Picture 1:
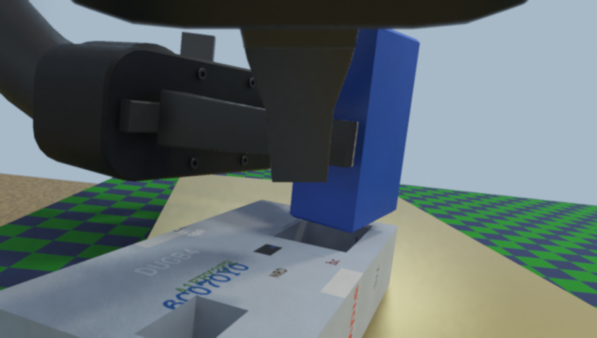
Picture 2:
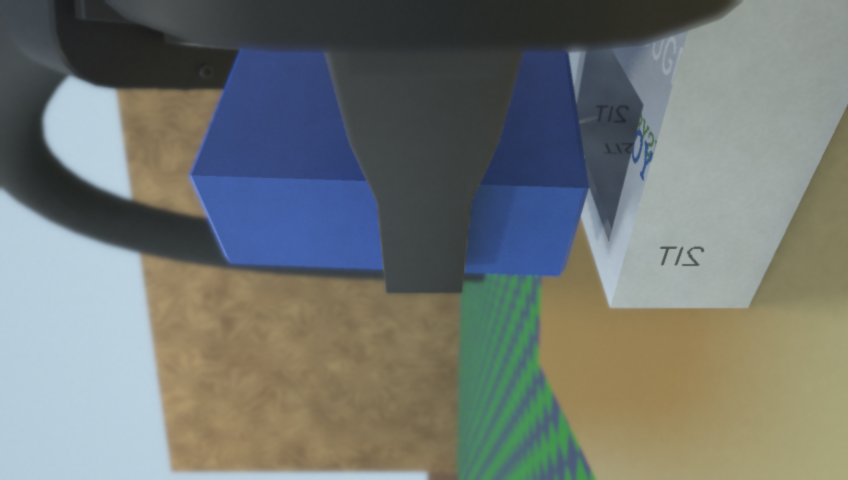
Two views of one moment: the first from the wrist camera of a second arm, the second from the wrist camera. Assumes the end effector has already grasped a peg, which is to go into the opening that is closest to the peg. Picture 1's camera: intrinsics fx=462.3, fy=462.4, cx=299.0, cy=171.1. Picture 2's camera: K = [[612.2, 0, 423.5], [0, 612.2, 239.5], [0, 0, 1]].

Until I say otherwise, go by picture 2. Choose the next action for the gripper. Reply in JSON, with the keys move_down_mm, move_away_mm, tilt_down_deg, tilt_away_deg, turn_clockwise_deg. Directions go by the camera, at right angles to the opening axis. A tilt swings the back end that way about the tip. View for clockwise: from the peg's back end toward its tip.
{"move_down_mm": -8.1, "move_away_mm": 1.7, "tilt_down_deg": 2, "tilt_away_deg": -3, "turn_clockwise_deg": -12}
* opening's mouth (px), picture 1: (324, 230)
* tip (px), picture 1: (345, 214)
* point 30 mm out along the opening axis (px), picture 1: (334, 153)
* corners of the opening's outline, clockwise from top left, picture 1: (270, 235), (309, 213), (370, 225), (344, 251)
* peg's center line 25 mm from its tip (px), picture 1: (353, 151)
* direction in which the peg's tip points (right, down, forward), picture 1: [-0.10, 0.98, 0.19]
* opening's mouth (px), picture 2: (597, 118)
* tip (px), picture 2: (567, 158)
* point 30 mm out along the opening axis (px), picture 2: (451, 118)
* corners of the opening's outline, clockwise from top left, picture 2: (587, 14), (640, 107), (608, 235), (568, 125)
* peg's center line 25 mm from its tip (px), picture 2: (445, 154)
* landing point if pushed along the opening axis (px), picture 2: (598, 158)
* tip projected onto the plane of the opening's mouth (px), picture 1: (343, 230)
